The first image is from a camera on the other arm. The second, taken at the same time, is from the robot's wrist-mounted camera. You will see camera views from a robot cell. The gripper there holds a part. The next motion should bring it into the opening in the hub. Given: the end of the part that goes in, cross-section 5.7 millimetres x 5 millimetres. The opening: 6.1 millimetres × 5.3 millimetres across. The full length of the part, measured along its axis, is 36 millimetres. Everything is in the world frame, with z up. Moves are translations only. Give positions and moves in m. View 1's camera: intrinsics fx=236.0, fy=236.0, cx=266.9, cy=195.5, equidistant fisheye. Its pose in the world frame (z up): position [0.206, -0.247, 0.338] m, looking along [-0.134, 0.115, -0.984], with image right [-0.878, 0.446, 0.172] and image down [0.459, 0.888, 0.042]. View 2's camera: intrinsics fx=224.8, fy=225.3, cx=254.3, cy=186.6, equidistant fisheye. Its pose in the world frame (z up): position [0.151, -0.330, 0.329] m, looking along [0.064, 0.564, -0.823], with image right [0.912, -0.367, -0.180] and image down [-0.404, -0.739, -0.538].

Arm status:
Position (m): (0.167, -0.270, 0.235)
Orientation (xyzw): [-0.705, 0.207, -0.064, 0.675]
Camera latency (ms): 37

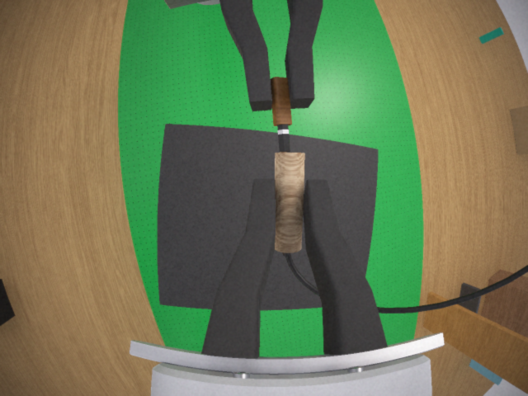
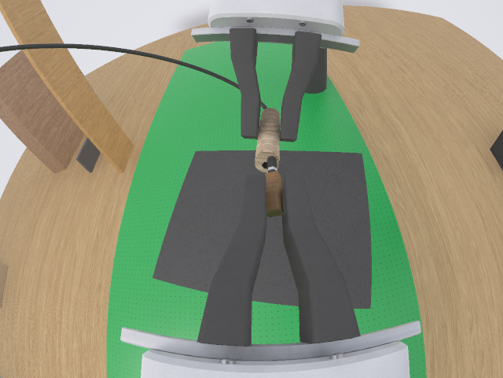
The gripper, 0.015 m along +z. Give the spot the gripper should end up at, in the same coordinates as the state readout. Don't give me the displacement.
(0.167, -0.270, 0.250)
